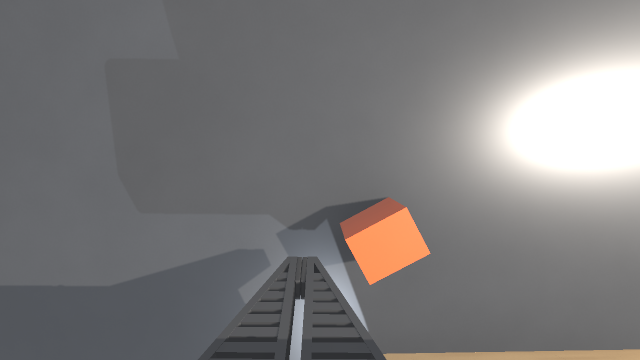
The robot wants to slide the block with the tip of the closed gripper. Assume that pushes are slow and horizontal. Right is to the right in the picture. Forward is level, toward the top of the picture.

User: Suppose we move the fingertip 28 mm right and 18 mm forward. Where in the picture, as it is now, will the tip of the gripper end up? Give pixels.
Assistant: (365, 225)

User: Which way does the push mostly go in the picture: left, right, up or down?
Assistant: right

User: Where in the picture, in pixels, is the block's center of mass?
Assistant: (380, 236)

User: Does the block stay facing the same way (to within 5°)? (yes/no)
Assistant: no

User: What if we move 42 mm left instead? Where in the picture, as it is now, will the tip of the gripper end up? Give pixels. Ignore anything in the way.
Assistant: (209, 265)
